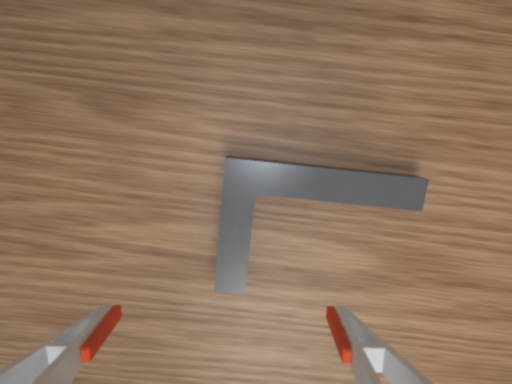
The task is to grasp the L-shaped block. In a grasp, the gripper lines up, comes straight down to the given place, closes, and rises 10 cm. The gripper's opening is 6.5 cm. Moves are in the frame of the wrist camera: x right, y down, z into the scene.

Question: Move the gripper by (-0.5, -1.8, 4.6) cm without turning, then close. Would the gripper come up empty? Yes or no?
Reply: No

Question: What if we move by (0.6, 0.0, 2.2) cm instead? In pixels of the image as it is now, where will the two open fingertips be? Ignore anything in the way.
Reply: (162, 289) and (329, 290)

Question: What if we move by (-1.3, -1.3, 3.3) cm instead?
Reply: (122, 250) and (277, 251)

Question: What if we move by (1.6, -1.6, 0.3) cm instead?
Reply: (175, 259) and (373, 260)

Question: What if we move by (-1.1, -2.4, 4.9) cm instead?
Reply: (142, 222) and (279, 222)
